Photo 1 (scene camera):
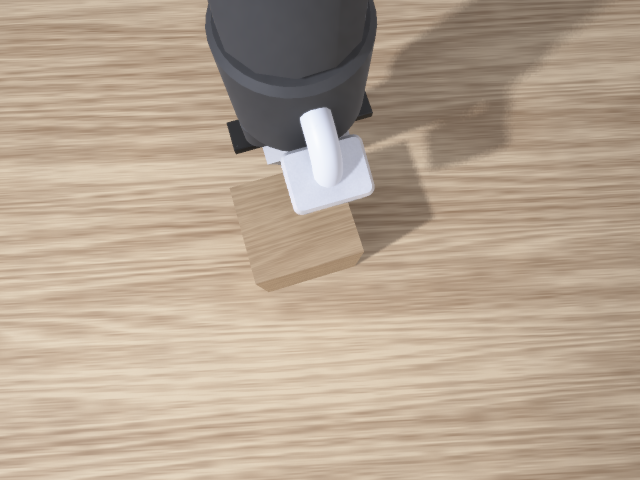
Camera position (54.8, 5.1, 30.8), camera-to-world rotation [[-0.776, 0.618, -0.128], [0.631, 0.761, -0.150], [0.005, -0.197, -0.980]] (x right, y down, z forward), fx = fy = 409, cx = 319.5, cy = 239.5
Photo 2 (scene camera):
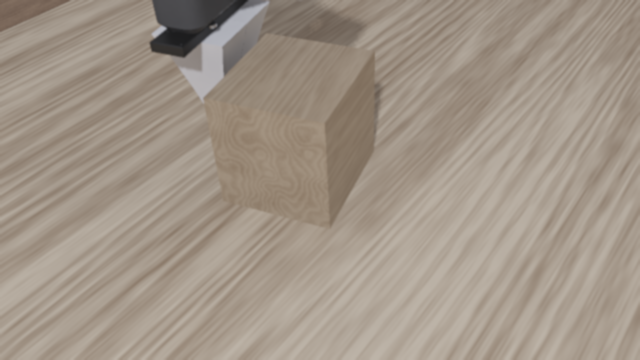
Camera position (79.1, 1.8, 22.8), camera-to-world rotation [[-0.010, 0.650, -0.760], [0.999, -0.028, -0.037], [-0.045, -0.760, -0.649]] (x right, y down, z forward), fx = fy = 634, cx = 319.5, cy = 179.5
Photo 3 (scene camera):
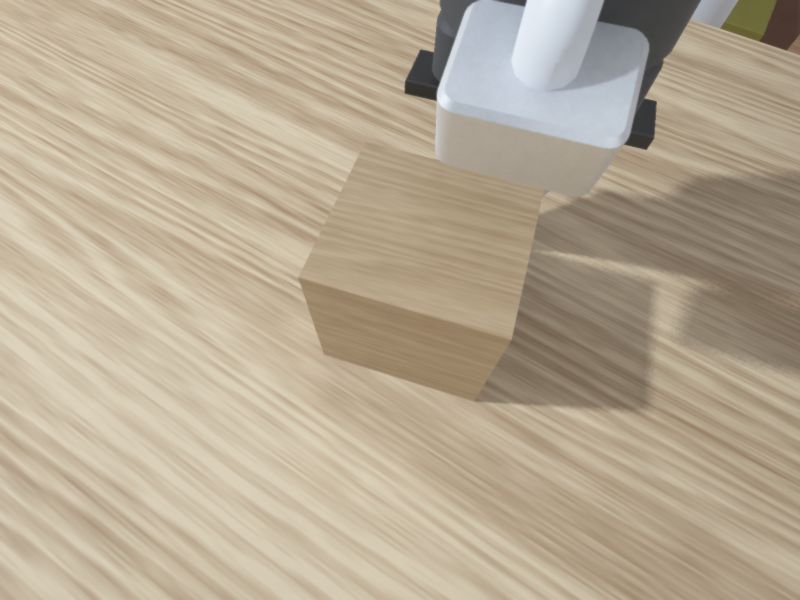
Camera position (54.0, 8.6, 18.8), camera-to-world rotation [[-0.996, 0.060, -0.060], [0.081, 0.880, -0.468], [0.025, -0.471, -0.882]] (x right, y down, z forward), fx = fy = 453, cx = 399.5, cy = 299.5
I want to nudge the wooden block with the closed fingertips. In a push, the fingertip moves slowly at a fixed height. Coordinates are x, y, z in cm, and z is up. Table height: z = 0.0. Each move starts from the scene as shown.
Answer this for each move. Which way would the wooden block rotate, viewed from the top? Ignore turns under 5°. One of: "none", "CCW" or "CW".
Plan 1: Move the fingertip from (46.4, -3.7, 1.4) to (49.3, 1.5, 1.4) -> CW
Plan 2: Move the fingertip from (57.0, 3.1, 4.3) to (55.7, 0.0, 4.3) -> CW
